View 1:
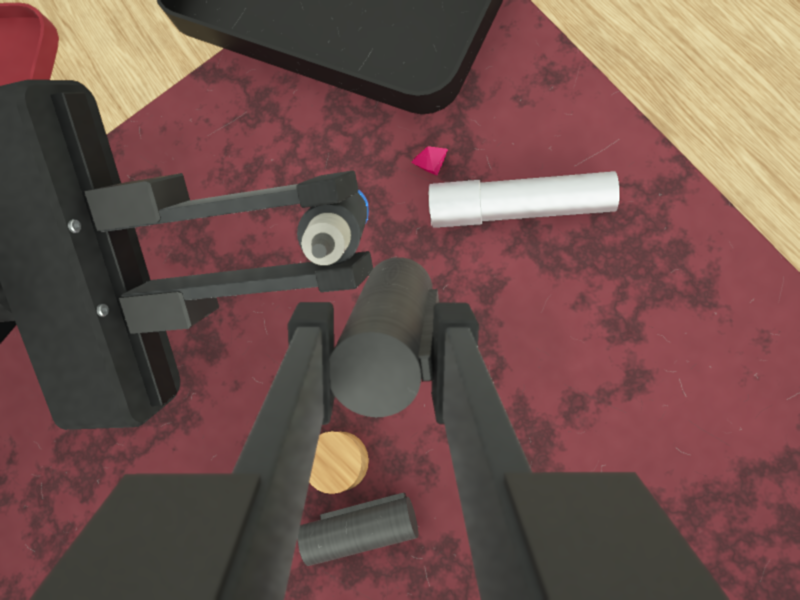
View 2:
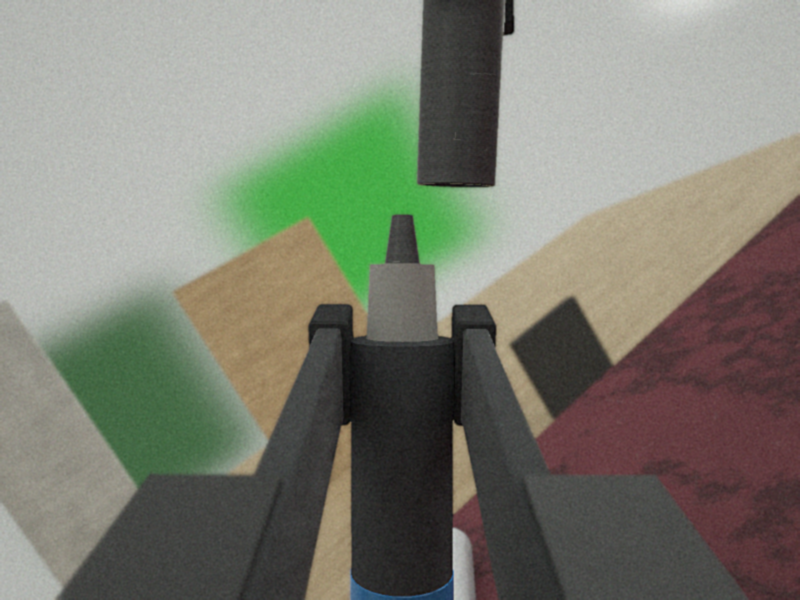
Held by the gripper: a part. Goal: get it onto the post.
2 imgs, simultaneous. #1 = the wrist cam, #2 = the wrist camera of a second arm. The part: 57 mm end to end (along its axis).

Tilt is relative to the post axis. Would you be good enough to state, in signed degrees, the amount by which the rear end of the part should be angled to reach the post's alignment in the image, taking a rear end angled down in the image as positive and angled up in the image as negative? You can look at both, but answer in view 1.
-3°
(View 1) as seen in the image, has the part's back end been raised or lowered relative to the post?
it's been lowered.
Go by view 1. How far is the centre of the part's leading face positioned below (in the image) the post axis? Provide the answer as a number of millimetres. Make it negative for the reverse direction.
+10
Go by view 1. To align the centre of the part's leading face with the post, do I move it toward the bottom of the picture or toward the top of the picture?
Up
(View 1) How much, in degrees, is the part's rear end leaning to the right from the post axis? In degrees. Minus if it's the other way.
-5
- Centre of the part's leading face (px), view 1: (399, 289)
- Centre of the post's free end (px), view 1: (318, 251)
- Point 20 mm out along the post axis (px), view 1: (309, 266)
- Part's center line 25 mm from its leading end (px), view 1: (390, 319)
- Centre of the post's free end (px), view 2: (402, 215)
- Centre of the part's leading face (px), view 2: (455, 185)
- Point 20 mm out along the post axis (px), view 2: (402, 122)
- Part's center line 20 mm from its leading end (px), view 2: (459, 104)
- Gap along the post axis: 10 mm
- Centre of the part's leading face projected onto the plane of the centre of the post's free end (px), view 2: (455, 225)
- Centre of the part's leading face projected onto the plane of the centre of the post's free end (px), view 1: (399, 280)
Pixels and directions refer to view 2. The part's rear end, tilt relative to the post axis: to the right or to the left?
Right
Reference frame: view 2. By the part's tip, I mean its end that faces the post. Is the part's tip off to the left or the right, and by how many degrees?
The left, 2°
